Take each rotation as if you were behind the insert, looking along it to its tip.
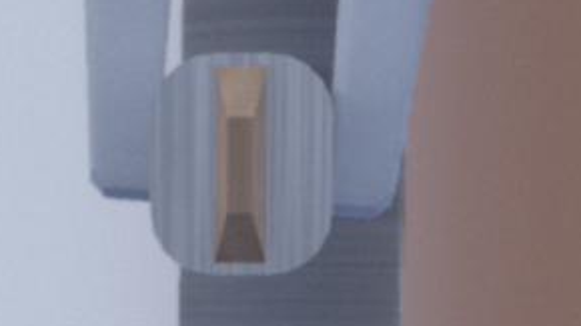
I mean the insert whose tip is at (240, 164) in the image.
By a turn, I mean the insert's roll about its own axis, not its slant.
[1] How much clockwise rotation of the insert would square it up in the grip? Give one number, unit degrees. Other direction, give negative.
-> -4
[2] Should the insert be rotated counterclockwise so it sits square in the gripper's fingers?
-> Yes
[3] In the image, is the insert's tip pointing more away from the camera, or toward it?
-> Toward
